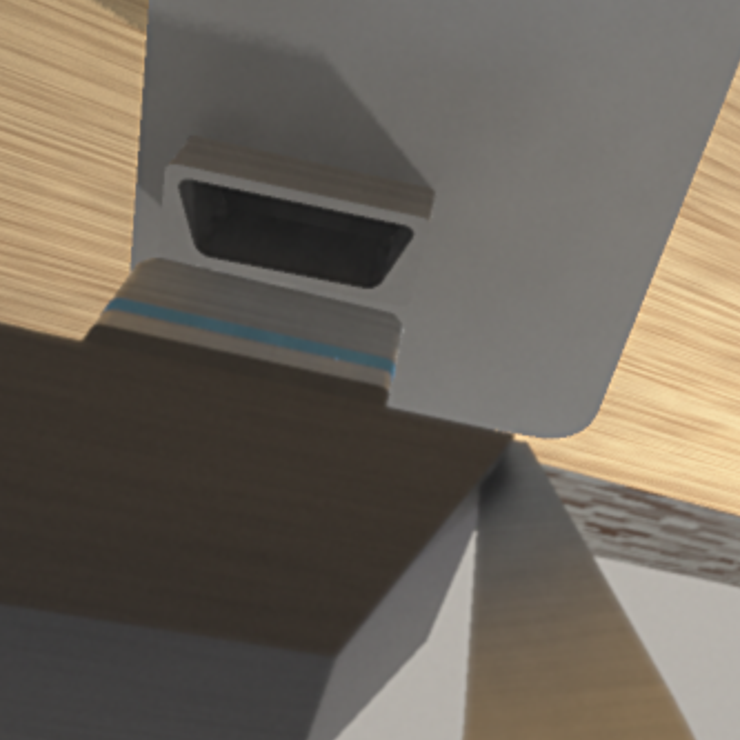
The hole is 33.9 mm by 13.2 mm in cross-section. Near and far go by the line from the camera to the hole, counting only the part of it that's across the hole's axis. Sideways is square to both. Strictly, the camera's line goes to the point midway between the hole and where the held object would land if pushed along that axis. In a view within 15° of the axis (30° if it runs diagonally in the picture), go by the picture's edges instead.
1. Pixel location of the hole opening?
[293, 238]
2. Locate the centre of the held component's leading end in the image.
[269, 321]
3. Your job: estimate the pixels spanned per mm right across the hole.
7.0
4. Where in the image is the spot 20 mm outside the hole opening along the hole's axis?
[252, 329]
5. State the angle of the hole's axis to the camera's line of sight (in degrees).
38.0°
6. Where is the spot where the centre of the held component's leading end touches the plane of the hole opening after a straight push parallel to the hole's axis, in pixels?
[303, 243]
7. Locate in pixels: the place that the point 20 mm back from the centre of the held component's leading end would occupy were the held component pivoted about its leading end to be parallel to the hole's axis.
[217, 442]
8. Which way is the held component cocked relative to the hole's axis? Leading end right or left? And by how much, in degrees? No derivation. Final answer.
0.0°
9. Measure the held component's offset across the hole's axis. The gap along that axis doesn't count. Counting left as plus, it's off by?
-1.5 mm
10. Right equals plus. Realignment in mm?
-1.5 mm
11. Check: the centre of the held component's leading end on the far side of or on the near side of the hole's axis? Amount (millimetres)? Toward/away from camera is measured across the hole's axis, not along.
Far side, 0.3 mm
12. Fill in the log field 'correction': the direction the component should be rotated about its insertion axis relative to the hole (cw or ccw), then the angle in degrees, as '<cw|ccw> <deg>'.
ccw 2.9
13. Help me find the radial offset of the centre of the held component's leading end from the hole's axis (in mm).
1.5 mm
